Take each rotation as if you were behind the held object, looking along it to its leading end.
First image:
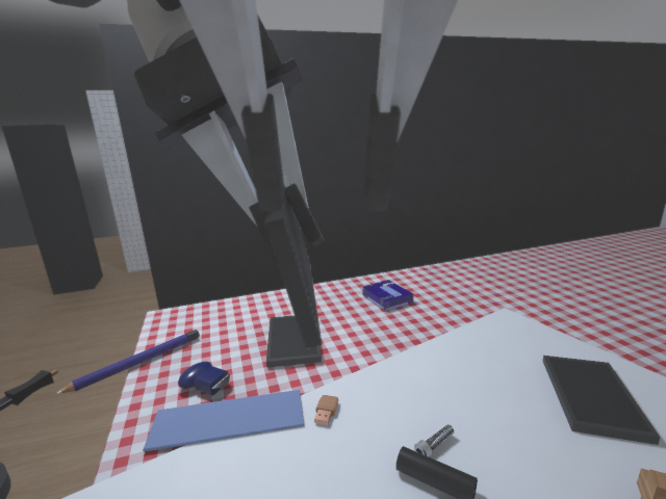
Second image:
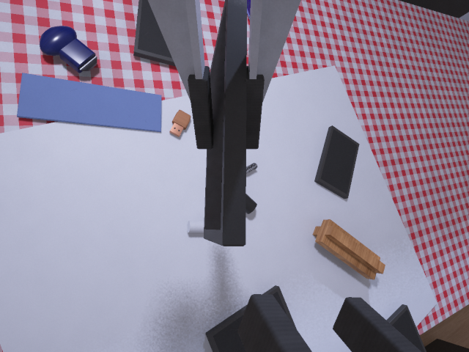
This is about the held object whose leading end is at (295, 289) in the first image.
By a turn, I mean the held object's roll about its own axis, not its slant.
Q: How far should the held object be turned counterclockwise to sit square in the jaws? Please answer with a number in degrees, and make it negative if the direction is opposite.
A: -12
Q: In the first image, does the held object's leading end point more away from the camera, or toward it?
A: toward
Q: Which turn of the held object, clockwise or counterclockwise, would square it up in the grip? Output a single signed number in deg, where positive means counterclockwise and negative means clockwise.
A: -12
